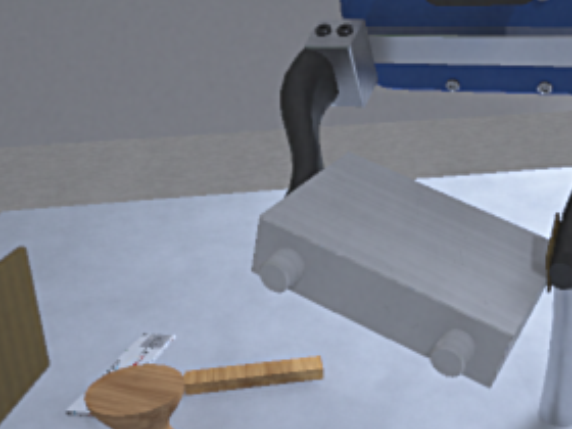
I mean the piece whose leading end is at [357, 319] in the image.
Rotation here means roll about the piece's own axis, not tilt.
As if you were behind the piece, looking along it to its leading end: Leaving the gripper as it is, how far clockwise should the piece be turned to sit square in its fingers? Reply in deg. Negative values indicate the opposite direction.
18

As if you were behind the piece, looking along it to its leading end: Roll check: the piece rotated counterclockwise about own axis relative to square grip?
Yes

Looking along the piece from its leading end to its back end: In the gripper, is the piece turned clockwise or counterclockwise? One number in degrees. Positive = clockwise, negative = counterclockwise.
18
